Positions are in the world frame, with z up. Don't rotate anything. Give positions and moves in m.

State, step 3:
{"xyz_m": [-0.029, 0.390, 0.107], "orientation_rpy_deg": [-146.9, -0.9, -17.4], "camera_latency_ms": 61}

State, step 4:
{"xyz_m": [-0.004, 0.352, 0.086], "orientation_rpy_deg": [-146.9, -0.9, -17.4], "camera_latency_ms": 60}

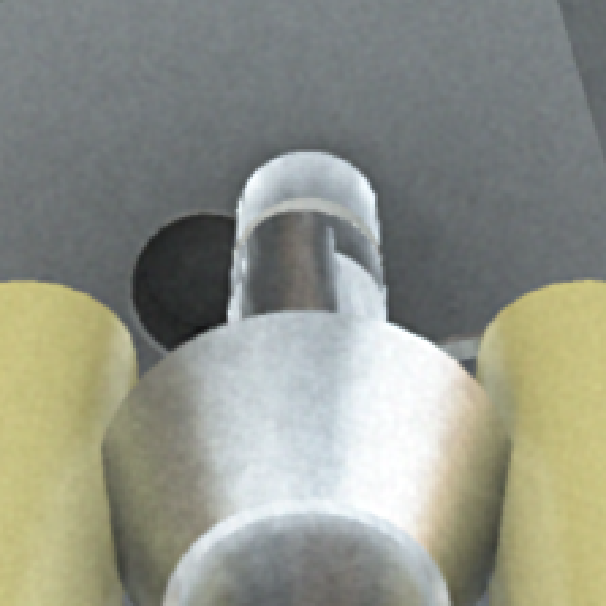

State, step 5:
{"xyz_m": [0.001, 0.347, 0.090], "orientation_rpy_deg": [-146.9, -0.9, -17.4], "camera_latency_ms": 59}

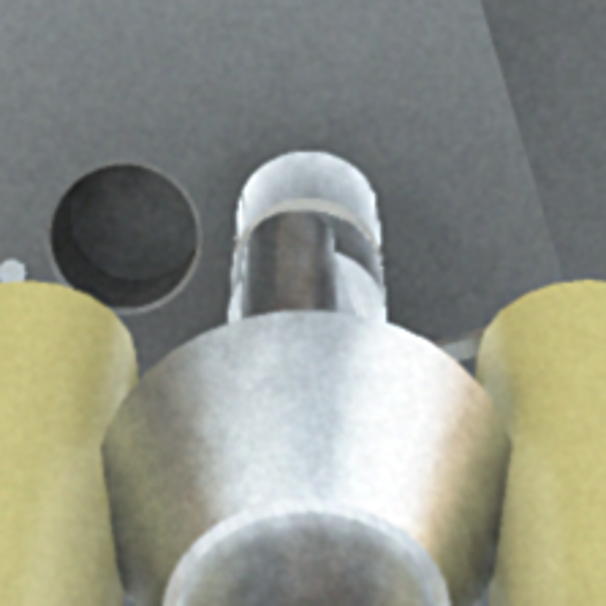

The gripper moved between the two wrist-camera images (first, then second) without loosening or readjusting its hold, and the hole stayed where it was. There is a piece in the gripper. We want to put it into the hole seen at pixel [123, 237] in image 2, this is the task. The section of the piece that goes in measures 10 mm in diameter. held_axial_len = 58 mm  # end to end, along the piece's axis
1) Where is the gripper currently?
[0.001, 0.347, 0.090]

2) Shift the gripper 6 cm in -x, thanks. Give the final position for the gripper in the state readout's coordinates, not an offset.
[-0.059, 0.347, 0.090]

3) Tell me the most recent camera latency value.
59 ms
